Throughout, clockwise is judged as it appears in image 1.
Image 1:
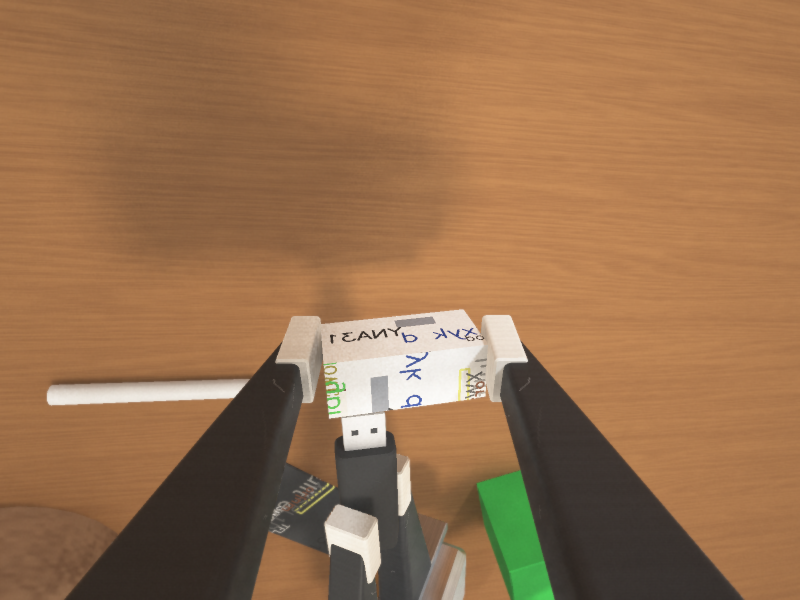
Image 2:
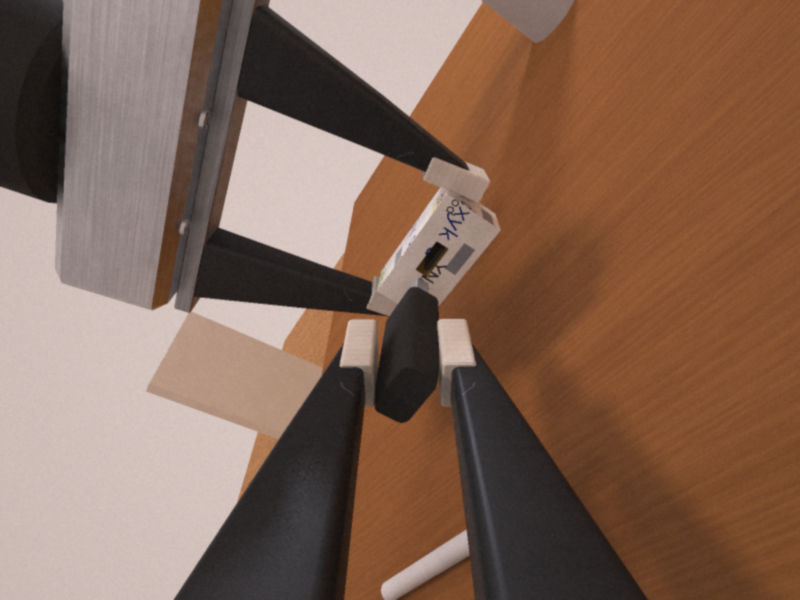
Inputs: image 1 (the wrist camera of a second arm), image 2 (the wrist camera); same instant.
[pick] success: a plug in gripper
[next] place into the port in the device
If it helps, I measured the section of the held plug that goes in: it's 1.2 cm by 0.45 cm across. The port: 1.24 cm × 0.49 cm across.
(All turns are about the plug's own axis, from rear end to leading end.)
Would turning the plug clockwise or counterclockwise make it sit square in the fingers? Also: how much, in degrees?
32° clockwise

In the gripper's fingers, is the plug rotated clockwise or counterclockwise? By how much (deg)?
32° counterclockwise
